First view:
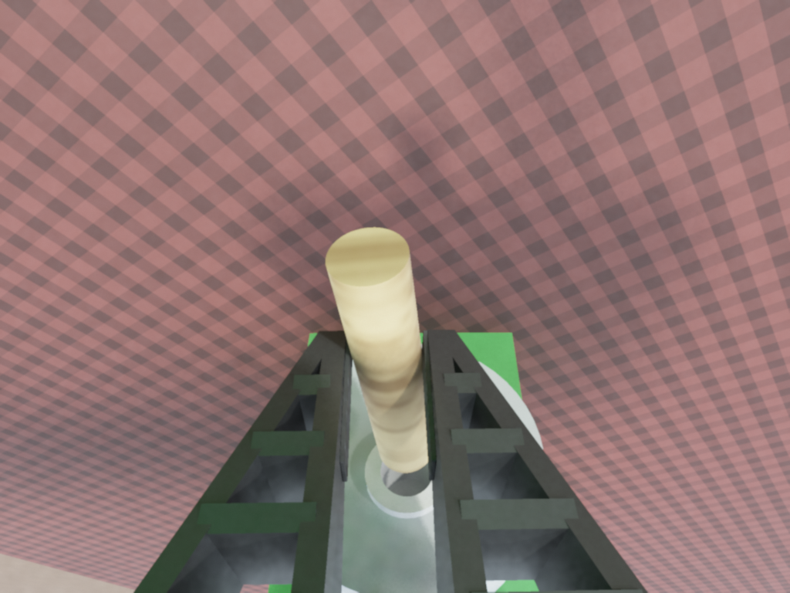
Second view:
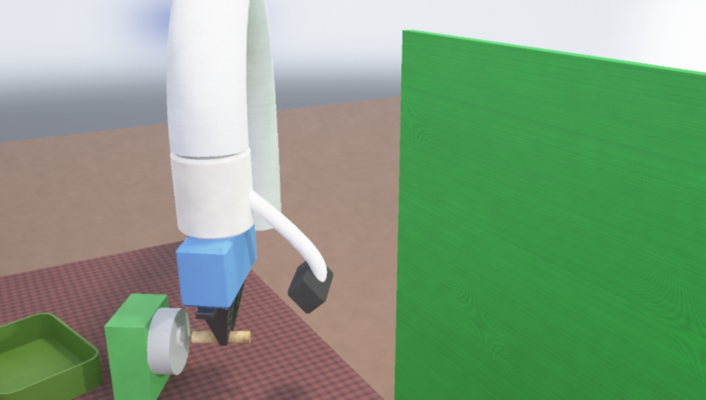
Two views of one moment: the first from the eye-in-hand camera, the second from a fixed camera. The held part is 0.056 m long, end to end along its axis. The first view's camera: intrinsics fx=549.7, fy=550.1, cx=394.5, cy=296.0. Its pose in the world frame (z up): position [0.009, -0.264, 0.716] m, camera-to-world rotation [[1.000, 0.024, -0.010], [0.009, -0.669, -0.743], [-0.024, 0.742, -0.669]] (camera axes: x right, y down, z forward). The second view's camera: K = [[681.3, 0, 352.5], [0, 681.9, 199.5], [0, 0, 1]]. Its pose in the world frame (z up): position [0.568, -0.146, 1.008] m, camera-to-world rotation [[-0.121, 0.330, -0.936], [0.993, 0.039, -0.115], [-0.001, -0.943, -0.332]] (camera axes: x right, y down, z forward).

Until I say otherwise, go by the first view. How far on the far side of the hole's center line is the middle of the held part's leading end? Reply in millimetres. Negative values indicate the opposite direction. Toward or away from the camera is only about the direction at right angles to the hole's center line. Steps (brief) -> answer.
The first view: tip at (405, 446), hole at (406, 470)
The second view: tip at (192, 337), hole at (182, 336)
Let g be the gap along the axis, d the offset away from the first view's camera, and s the offset to the right in the first view
s ≈ 0.0 mm
In the first view it looks 4.8 mm out along the axis: 0.42 g + 0.91 d = 4.8
In the second view it looks 9.7 mm out along the axis: 0.95 g + 0.17 d - 0.25 s = 9.7
Solving: g = 10.1 mm, d = 0.6 mm
Final answer: 0.6
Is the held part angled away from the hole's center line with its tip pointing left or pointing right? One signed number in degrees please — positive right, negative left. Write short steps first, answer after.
Tip at (405, 446)
50 mm back along its center line: (373, 284)
If it were straight, that would be at (398, 283)
The difference has a component of 25.4 px left
At about 6.97 px/mm, that's 25.4 / 6.97 = 3.6 mm
Its tail end leans asin(3.6 / 50) = 4° that way, so its tip points right
Final answer: 4
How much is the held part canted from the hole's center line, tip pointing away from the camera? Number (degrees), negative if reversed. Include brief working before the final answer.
Tip at (405, 446)
50 mm back along its center line: (373, 284)
If it were straight, that would be at (398, 283)
The difference has a component of 0.9 px away from the camera
At about 5.06 px/mm, that's 0.9 / 5.06 = 0.2 mm
Its tail end leans asin(0.2 / 50) = 0° that way
Final answer: 0
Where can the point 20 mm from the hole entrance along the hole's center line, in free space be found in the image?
(404, 426)
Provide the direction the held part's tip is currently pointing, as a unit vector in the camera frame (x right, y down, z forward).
[0.11, 0.67, 0.74]
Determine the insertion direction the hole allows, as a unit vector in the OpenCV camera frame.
[0.04, 0.67, 0.74]
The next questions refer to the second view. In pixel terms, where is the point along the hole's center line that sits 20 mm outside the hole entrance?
(202, 336)
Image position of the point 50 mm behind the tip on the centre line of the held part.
(244, 337)
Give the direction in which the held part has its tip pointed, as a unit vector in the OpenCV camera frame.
[-1.00, 0.00, 0.00]
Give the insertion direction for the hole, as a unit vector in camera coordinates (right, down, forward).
[-1.00, -0.02, 0.07]
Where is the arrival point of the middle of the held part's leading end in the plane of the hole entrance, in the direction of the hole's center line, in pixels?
(182, 336)
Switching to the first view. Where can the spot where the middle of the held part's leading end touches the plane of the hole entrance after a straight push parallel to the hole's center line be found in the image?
(406, 467)
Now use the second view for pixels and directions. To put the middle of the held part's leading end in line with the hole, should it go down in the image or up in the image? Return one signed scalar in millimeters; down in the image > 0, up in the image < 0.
-0.6
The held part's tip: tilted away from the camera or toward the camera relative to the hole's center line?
Toward
